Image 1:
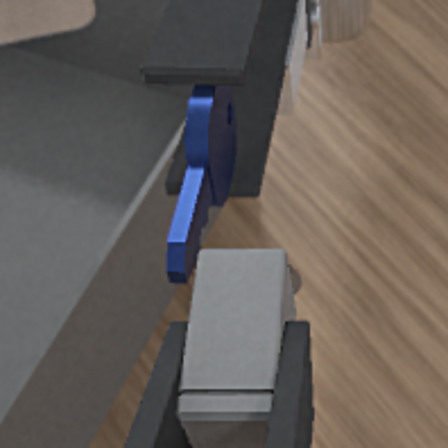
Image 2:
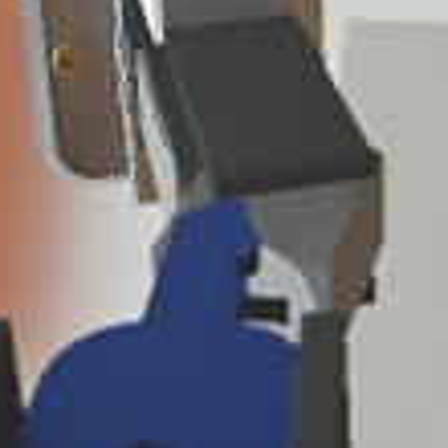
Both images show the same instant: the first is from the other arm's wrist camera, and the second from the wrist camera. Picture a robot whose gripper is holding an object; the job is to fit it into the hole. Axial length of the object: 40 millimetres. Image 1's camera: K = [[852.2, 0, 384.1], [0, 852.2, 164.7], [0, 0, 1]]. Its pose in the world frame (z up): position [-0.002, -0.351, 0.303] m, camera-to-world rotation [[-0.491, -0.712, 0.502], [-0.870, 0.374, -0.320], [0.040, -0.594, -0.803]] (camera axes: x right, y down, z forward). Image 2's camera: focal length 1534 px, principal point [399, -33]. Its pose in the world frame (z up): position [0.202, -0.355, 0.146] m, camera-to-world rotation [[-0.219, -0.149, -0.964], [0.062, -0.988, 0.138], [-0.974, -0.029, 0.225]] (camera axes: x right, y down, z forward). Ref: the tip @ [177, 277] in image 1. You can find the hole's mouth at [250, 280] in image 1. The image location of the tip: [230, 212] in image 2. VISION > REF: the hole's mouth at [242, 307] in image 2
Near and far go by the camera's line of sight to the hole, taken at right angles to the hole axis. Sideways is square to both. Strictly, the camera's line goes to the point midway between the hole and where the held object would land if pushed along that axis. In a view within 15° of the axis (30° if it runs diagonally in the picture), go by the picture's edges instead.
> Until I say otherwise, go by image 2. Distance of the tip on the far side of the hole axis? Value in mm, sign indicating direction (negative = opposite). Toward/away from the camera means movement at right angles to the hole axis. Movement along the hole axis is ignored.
-9
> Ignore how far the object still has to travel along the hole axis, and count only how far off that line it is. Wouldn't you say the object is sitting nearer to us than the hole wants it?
Yes
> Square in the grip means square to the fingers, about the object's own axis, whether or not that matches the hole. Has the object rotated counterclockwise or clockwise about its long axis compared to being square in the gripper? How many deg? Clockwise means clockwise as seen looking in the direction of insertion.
0°
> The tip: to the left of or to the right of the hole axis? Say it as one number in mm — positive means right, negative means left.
-5
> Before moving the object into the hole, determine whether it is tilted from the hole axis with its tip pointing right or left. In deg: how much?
left, 8°
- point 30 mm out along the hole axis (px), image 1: [266, 123]
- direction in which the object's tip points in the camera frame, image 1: [-0.03, 0.70, -0.72]
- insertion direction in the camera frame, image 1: [0.01, 0.79, -0.61]
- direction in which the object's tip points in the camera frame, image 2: [0.06, -0.39, 0.92]
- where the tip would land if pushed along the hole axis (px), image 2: [231, 210]
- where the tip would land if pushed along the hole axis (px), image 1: [176, 279]
